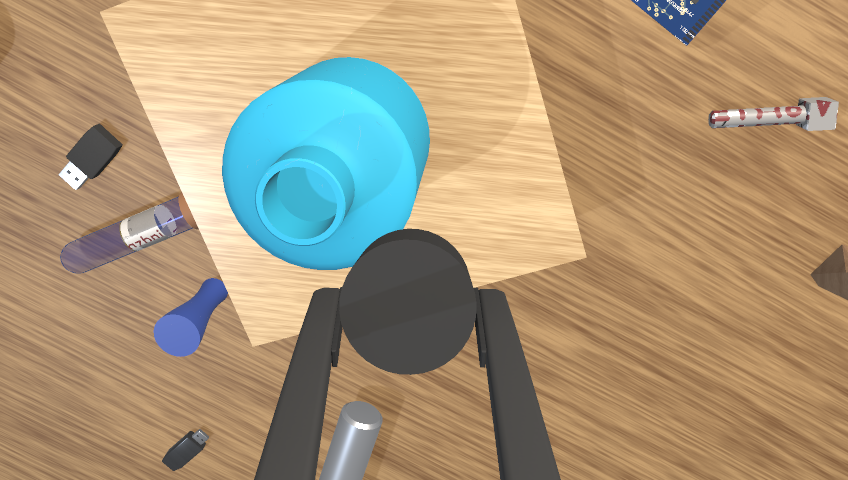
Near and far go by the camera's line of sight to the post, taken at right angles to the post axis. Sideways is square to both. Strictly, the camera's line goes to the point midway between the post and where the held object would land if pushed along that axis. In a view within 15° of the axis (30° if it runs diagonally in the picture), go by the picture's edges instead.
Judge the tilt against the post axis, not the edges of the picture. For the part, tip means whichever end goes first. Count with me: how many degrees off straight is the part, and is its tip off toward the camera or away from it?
14 degrees, away from the camera.
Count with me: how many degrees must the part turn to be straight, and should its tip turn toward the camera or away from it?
14 degrees, toward the camera.
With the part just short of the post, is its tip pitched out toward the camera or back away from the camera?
Back away from the camera
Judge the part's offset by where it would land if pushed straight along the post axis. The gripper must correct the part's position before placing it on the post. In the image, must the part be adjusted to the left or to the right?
To the left
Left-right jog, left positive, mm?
40.8 mm
